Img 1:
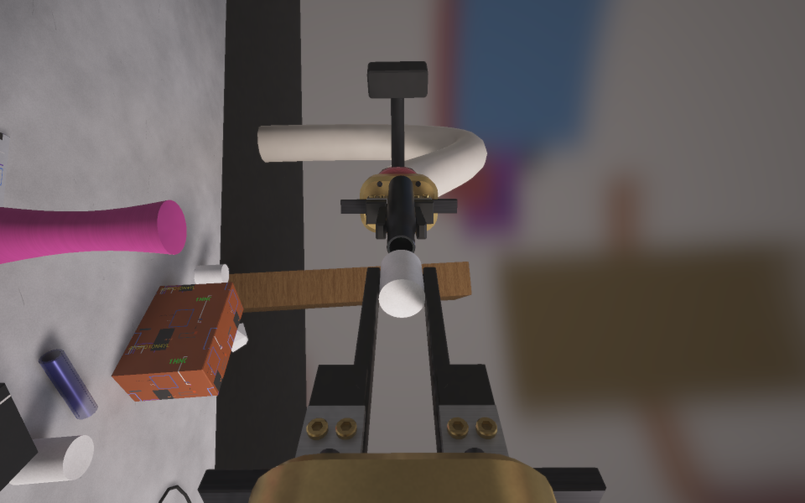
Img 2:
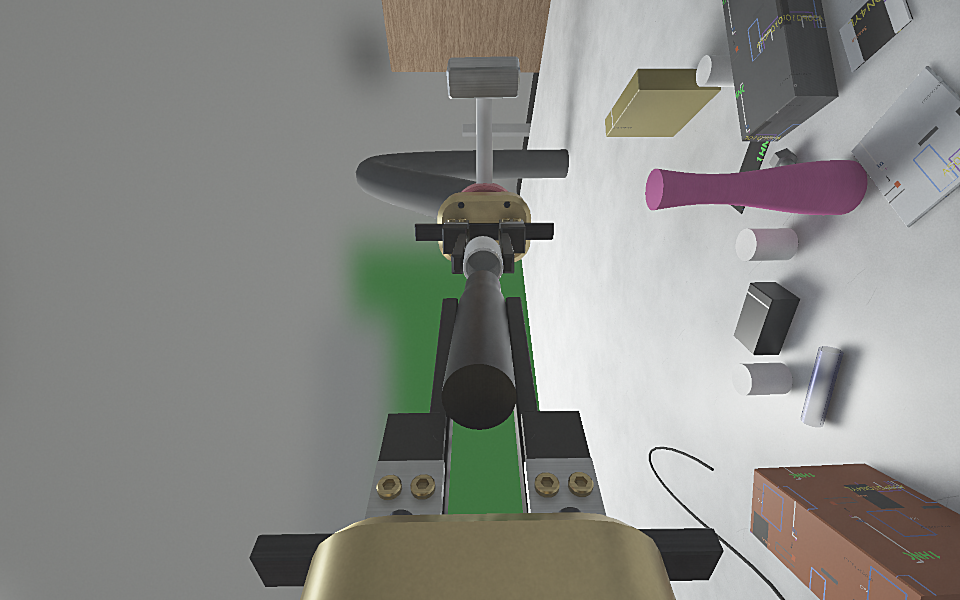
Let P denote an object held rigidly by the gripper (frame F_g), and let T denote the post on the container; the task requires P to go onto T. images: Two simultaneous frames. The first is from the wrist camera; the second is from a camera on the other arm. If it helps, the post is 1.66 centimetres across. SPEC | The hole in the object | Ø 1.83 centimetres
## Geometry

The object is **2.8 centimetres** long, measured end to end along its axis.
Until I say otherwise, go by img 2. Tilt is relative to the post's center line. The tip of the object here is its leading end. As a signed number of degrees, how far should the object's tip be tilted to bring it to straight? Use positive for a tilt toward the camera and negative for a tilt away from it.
+2°
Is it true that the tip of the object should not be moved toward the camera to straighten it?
No
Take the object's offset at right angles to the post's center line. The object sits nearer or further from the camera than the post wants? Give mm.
Nearer, 2.8 mm.
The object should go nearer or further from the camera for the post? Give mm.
Further, 2.8 mm.
